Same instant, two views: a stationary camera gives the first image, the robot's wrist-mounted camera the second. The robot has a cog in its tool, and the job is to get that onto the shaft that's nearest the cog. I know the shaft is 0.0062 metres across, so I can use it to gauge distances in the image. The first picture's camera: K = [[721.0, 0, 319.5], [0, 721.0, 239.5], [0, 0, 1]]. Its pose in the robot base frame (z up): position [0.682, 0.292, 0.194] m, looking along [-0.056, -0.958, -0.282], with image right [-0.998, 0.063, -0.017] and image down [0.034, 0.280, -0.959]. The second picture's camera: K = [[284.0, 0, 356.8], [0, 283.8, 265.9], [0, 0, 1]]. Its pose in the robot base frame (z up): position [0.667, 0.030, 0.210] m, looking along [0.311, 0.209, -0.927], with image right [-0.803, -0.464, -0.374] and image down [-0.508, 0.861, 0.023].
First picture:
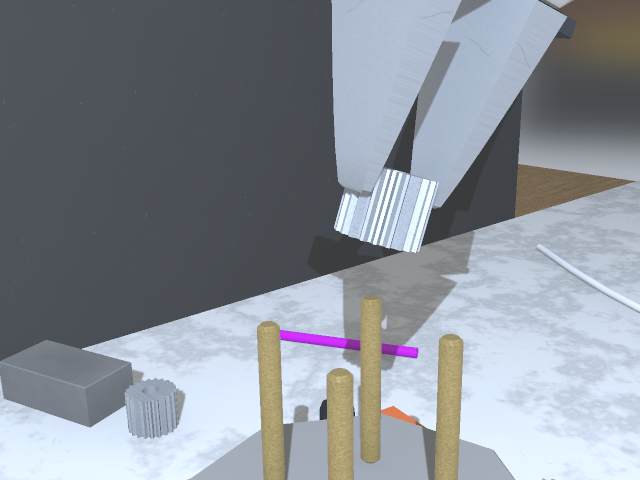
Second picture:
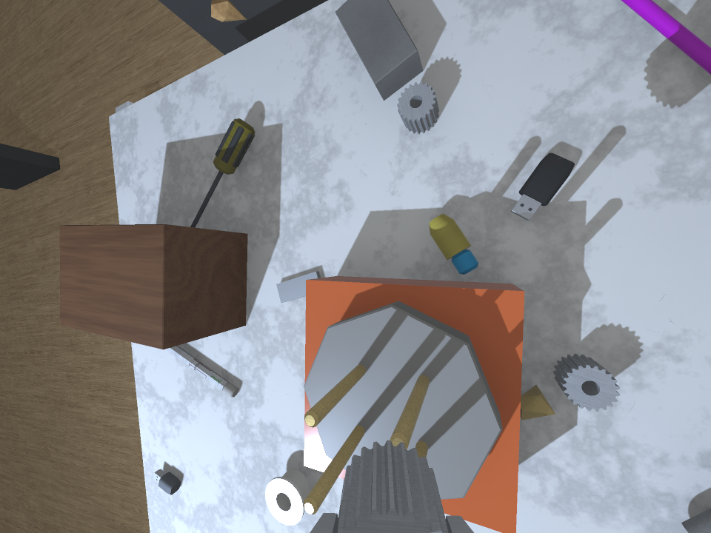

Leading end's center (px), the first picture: [376, 239]
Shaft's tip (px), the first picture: [371, 297]
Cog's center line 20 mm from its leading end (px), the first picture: [395, 172]
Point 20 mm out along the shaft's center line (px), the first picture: [371, 231]
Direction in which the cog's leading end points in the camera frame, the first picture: [-0.26, 0.96, 0.14]
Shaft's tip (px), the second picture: [398, 444]
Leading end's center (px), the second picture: [389, 484]
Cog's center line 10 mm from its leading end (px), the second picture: [391, 518]
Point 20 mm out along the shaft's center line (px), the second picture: [380, 489]
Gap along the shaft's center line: 17 mm
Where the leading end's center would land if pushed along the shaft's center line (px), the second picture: [403, 445]
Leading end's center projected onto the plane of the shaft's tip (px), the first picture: [376, 296]
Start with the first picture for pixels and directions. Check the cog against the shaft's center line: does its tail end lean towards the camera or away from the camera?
Away
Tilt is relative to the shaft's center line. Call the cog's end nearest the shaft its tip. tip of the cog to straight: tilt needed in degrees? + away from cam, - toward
+9.4°
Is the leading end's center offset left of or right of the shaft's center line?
Right
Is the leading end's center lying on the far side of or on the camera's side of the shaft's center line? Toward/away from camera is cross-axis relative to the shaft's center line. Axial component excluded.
Far side
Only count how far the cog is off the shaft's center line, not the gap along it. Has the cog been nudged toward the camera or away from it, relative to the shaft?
Away from it
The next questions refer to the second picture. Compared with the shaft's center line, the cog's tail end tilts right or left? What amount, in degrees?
Right, 17.4°
